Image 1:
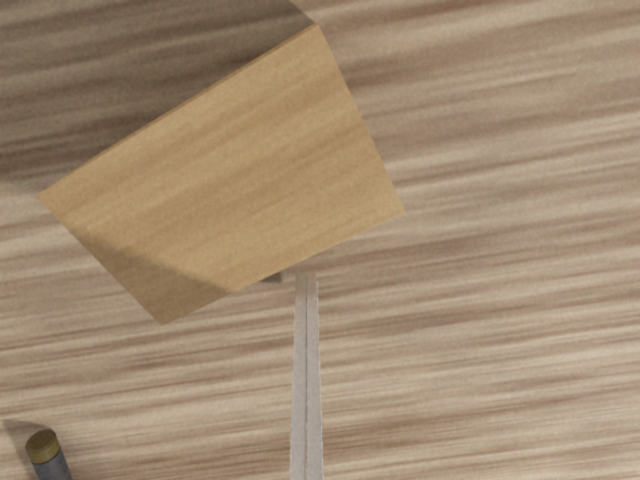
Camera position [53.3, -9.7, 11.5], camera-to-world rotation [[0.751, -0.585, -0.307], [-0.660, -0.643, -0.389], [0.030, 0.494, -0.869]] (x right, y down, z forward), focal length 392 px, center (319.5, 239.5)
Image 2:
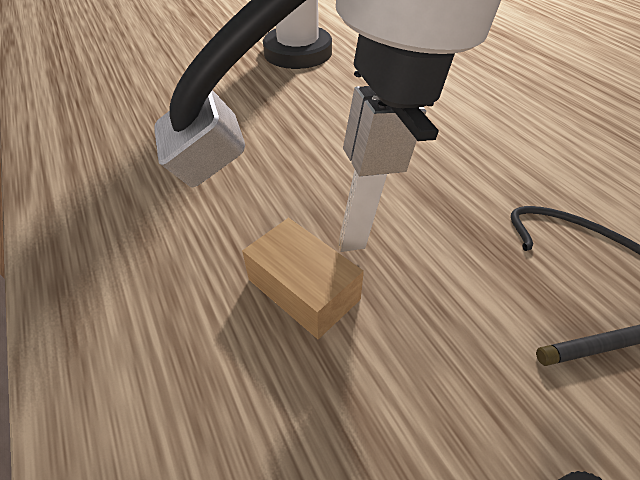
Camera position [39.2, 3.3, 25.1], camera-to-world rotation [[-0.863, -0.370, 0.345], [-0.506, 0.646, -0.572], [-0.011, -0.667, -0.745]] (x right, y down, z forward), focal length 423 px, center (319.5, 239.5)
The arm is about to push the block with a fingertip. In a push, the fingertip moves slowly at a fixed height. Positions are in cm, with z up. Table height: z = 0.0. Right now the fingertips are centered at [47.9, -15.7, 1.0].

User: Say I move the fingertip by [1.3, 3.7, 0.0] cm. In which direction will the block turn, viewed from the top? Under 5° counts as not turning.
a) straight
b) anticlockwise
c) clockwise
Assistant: a

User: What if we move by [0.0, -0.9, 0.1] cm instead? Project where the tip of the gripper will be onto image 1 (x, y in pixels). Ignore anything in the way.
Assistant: [324, 311]
